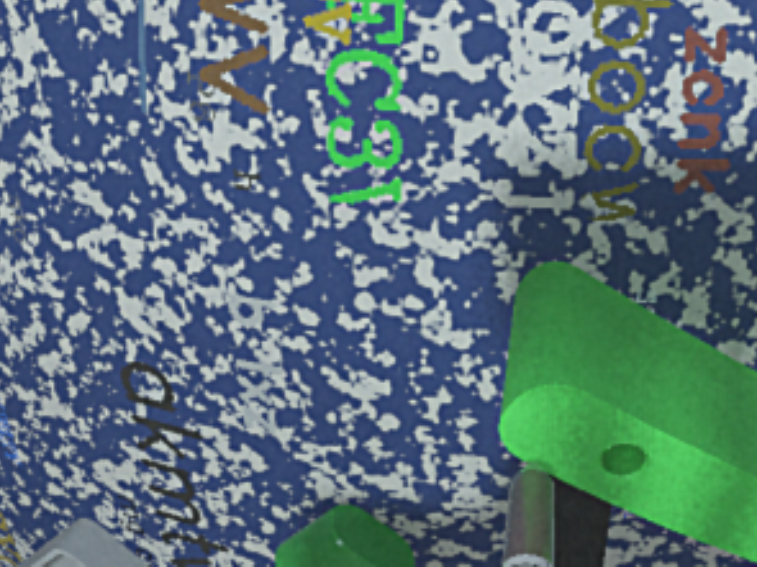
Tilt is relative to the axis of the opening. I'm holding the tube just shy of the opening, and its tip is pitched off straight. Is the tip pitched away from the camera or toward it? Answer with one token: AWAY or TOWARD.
AWAY
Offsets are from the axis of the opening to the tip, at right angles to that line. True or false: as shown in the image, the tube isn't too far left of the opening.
False
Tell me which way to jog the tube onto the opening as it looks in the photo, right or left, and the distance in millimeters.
Right, 18.4 millimeters
